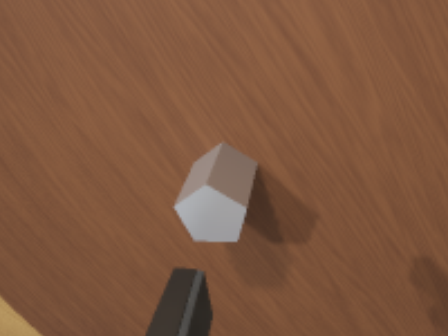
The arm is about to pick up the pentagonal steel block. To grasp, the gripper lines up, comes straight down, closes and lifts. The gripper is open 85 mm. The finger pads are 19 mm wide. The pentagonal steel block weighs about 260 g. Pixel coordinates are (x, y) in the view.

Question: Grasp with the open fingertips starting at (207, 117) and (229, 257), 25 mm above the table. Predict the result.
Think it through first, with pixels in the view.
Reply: Way in: clear.
The fingers overlap it by 16 mm from their tips.
Width at the pads: 33 mm
Once gripped, the pads press on it head-on.
Weight: about 260 g
Center of mass: (219, 192), 1 mm horizontally from the middle of where it's gripped
The pads can hold that.
Answer: It's held firmly, and lifts cleanly.
